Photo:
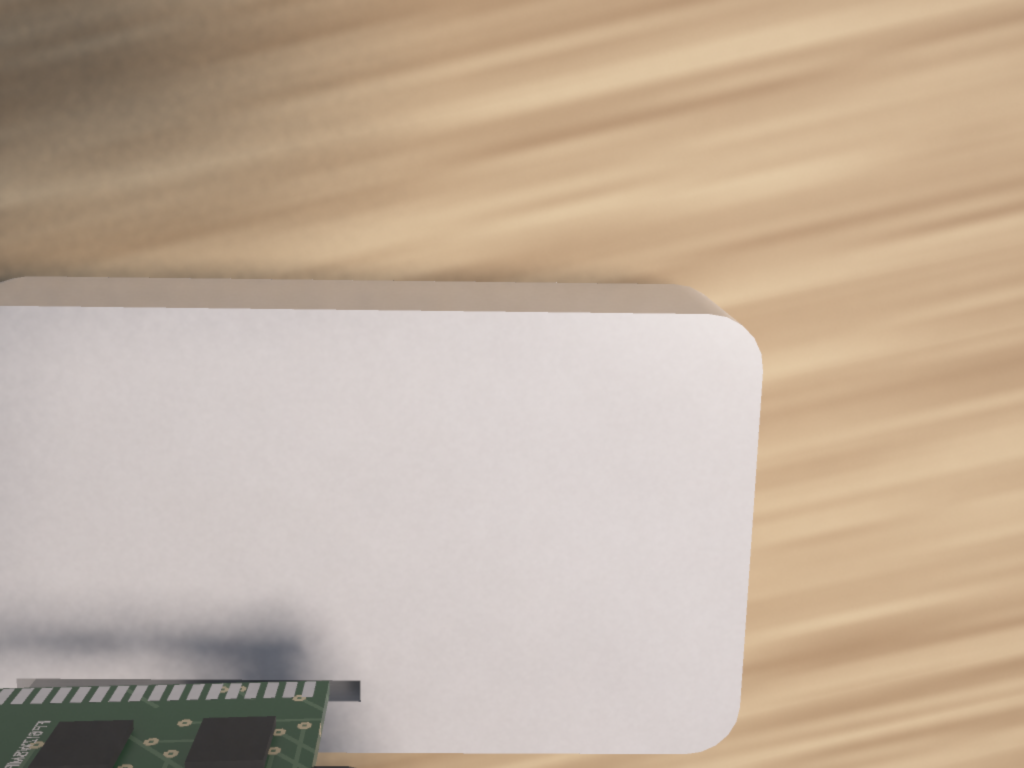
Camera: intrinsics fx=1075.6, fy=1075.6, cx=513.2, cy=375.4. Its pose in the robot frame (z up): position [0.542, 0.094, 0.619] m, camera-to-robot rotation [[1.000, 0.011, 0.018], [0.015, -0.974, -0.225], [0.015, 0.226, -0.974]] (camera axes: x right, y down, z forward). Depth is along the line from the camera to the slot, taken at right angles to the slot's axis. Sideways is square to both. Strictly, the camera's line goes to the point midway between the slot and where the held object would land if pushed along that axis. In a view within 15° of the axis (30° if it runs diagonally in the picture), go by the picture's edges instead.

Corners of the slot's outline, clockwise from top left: x=16, y=678, x=360, y=680, x=360, y=701, x=18, y=699
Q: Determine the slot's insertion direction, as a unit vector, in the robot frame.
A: [0.00, 0.00, -1.00]
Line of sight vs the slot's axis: 33 deg
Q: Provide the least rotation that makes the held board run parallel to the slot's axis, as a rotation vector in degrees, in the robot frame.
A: [3, -4, 0]
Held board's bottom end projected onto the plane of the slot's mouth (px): x=175, y=640
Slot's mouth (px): x=189, y=690
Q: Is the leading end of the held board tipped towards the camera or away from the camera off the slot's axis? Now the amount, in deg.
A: Away, 5 deg
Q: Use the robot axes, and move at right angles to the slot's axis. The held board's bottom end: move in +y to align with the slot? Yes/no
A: No
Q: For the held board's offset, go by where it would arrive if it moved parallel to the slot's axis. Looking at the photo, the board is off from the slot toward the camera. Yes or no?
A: Yes
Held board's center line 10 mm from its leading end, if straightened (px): x=111, y=742
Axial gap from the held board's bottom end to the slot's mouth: 12 mm
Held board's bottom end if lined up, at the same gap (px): x=159, y=744
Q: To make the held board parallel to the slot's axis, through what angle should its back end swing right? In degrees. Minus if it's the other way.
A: -1
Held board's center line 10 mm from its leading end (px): x=117, y=736
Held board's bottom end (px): x=143, y=690
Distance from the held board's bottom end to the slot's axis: 7 mm
